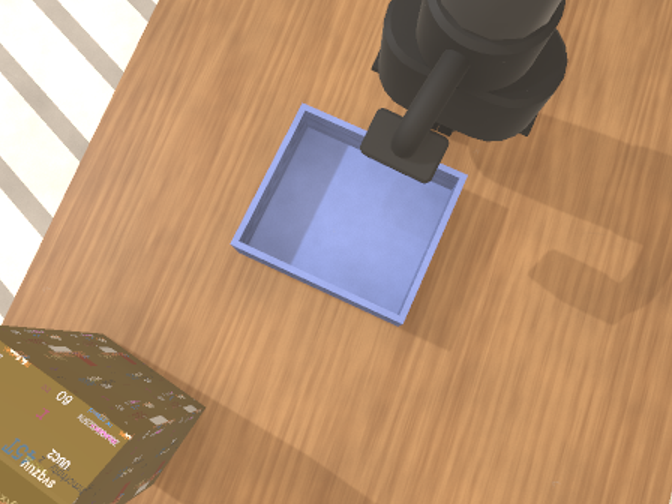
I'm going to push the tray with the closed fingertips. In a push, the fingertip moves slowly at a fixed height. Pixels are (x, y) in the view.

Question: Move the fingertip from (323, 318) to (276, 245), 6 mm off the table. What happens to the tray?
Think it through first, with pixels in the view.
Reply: In the view, it goes mostly up.
The center of mass is at (350, 216).
The push's line passes left of the center of mass.
Pushing up, left of the center of mass, turns it clockwise.
Answer: It slides, and turns clockwise by about 15° (seen from above).
